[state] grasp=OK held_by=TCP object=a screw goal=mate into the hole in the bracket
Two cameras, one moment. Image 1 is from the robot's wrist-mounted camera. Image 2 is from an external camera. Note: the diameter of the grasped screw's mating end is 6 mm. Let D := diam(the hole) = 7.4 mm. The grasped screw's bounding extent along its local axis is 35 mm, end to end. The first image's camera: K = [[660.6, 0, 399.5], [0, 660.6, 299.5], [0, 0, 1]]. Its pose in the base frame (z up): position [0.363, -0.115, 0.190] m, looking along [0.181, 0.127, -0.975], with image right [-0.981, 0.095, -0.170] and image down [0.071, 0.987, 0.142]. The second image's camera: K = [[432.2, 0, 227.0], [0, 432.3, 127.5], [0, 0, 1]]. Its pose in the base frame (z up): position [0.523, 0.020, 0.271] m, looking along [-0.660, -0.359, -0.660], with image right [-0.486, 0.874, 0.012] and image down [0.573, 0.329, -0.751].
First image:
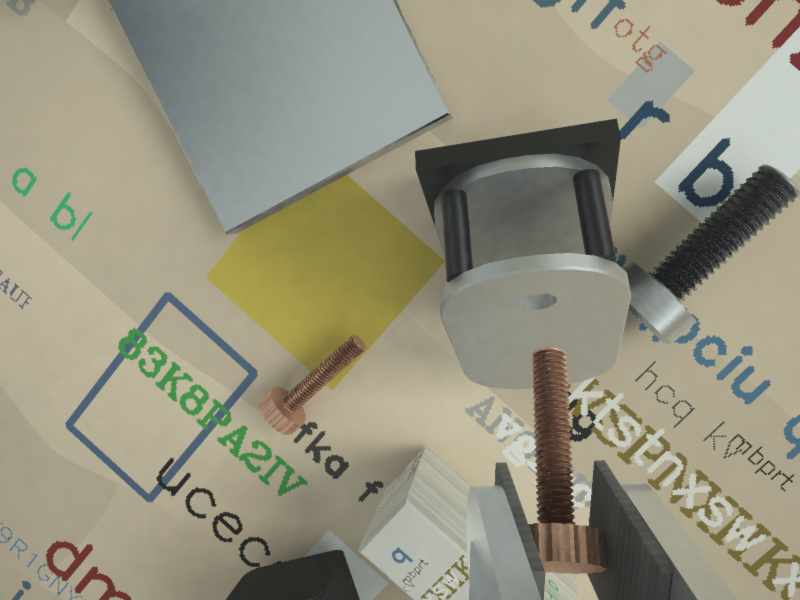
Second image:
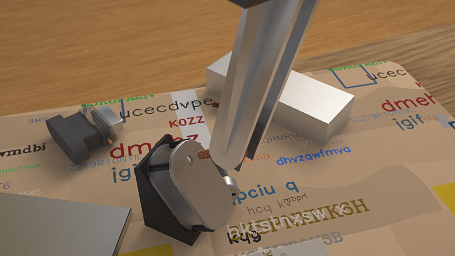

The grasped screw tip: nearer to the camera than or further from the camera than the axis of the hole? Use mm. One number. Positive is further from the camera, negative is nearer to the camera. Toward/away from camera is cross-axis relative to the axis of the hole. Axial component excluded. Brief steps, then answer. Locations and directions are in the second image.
The second image: tip at (200, 155), hole at (189, 160)
The first image: tip at (549, 353), hole at (536, 302)
Let g be the gap along the axis, d the offset away from the second image's camera, and s the offset downward in the second image
s ≈ -2.7 mm
In the second image it looks 7.5 mm out along the axis: 0.71 g + 0.71 d = 7.5
In the first image it looks 1.1 mm across the axis (right is positive): 0.83 d - 0.56 s = 1.1
Solving: g = 11.1 mm, d = -0.5 mm
Final answer: -0.5
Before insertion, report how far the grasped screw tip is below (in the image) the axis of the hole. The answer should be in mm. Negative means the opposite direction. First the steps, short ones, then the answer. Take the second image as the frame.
Tip at (200, 155), hole at (189, 160)
Gap along the axis ≈ 11.2 mm
Pushed straight in, it lands at (188, 156)
Its miss has a component of 4.1 px toward the top of the picture
Scale that way ≈ 1.52 px/mm
Offset = 4.1 / 1.52 = 2.7 mm
Final answer: -2.7
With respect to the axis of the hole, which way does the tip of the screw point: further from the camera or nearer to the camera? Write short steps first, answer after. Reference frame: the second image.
Tip at (200, 155)
10 mm back along its center line: (210, 153)
If it were straight, that would be at (212, 153)
The difference has a component of 1.1 px nearer to the camera
At about 1.07 px/mm, that's 1.1 / 1.07 = 1.0 mm
Its tail end leans asin(1.0 / 10) = 6° that way, so its tip points further from the camera
Final answer: Further
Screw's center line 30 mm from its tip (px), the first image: (556, 532)
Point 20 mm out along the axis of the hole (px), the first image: (549, 406)
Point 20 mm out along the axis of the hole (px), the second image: (211, 157)
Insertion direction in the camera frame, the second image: [-0.76, 0.15, 0.63]
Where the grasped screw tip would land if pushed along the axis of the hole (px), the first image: (541, 295)
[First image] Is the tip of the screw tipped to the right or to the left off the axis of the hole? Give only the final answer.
Right
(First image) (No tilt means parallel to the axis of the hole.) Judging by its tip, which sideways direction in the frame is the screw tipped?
Right
